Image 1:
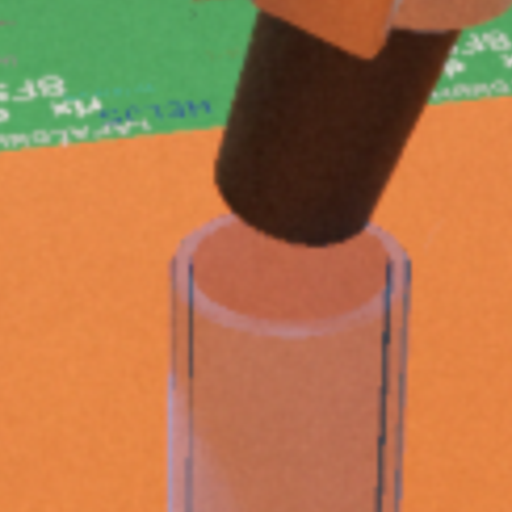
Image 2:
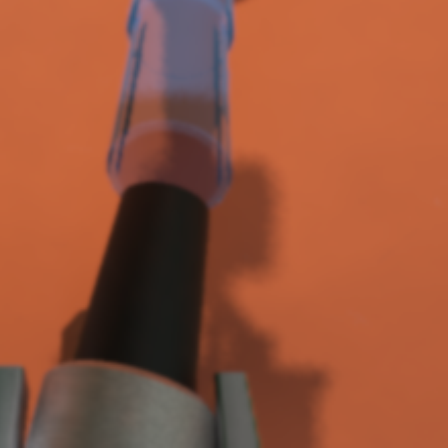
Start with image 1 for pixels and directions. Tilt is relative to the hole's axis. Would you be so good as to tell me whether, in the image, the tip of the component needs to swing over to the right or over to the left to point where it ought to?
It needs to swing 14.8° over to the right.
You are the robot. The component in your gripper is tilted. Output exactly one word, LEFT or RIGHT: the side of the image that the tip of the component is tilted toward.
LEFT
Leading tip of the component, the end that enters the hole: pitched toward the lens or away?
Away
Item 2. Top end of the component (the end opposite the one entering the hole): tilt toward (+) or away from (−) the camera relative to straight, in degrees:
11.2°
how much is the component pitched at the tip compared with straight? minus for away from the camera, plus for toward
-11.2°
